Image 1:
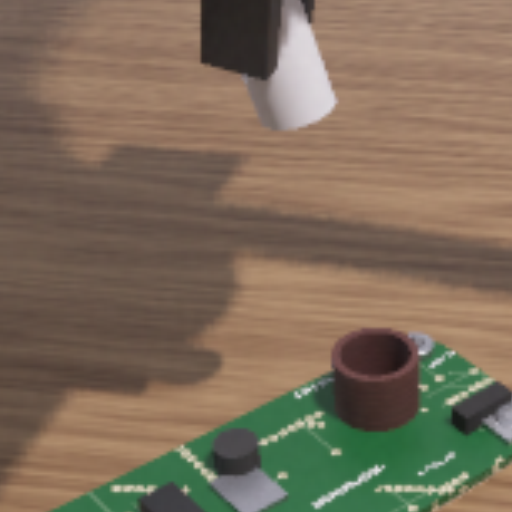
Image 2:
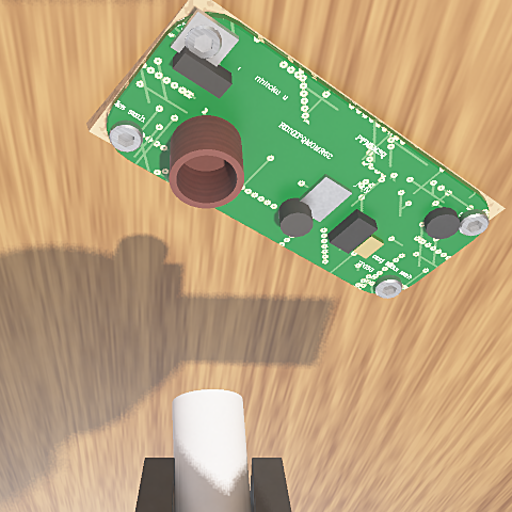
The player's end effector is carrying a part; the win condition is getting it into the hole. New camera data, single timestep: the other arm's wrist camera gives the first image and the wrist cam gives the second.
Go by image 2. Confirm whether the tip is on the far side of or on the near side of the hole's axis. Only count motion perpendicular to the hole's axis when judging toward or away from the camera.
Far side
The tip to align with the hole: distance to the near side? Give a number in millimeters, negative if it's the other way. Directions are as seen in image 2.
10.3
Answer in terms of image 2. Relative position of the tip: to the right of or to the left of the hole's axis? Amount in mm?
Left, 0.6 mm
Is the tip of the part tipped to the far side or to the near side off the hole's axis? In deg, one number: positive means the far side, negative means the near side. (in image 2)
-15.2
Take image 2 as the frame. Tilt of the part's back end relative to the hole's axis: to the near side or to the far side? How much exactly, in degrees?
Far side, 15.2 degrees
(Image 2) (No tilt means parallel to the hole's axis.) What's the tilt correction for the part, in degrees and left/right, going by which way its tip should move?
2.0° right
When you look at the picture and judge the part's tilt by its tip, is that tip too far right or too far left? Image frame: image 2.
The tip is too far left.
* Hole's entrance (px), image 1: (375, 353)
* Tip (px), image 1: (298, 110)
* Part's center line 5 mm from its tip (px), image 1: (286, 79)
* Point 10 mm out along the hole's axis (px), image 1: (373, 305)
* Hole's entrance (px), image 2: (206, 179)
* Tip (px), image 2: (207, 401)
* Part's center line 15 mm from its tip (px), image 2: (212, 499)
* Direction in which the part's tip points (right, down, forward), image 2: [-0.05, -0.86, 0.50]
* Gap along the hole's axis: 43.0 mm
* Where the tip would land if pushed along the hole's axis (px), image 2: (204, 220)
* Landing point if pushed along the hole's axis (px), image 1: (315, 343)
